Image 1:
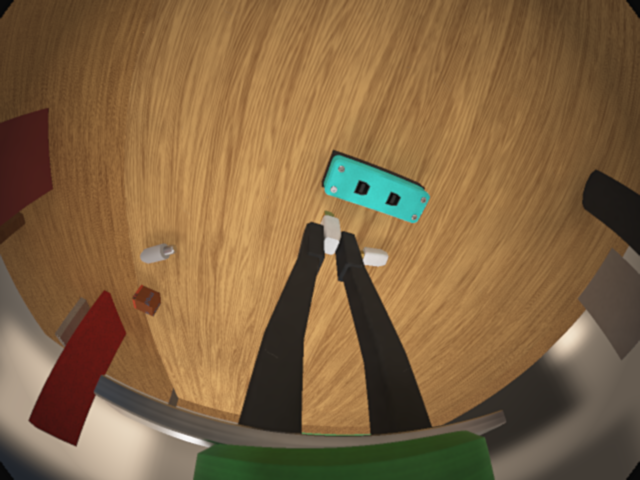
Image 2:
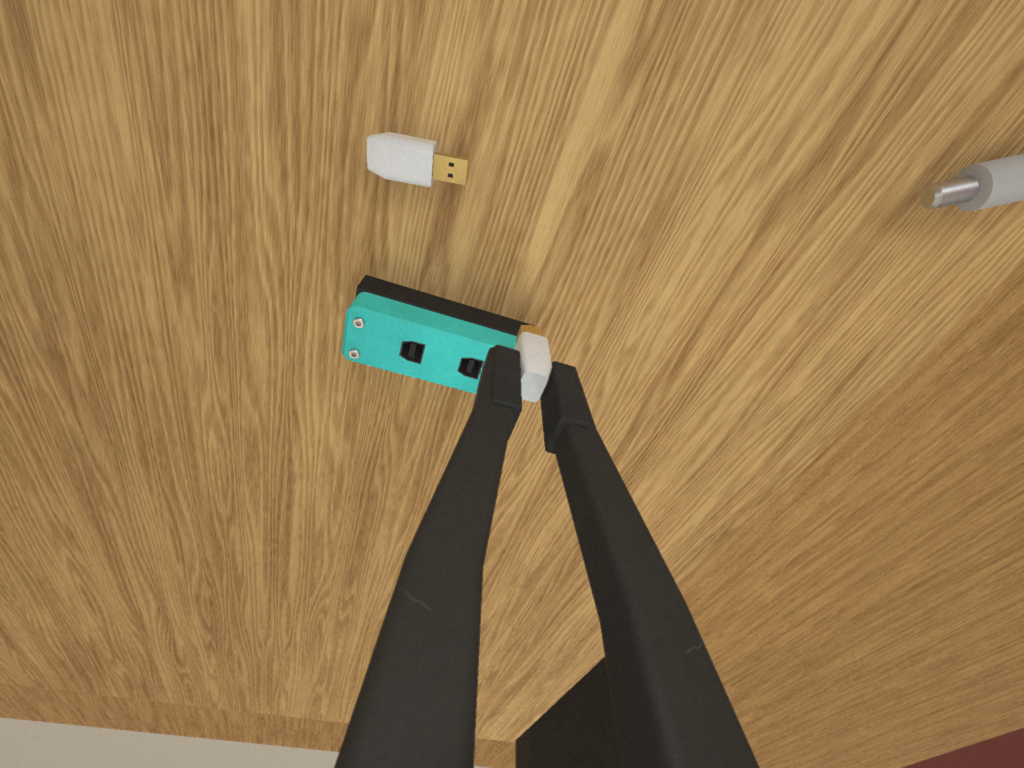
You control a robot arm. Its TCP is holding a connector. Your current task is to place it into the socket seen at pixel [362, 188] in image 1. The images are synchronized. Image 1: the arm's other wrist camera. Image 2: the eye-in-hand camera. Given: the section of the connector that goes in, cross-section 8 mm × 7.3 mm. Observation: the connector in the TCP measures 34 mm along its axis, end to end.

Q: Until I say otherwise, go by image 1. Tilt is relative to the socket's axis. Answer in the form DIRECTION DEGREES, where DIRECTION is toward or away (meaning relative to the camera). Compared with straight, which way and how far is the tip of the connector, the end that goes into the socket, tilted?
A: toward 2
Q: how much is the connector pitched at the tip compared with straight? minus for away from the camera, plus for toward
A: +2°
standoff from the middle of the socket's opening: 4.8 mm
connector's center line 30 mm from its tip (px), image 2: [530, 379]
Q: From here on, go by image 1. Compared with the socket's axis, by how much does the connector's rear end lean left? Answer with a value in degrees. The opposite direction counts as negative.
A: 1
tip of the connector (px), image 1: [327, 216]
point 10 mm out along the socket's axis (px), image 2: [467, 382]
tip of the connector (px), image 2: [527, 334]
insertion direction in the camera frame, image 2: [0.01, -0.58, 0.81]
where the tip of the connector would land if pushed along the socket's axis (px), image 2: [527, 327]
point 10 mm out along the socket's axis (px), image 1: [365, 193]
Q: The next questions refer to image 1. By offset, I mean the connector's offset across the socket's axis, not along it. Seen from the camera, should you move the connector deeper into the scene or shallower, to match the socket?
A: Shallower
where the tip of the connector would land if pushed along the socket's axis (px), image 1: [327, 213]
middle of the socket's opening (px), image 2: [470, 367]
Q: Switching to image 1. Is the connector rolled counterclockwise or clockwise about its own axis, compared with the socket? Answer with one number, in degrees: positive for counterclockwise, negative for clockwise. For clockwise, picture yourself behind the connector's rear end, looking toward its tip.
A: 0
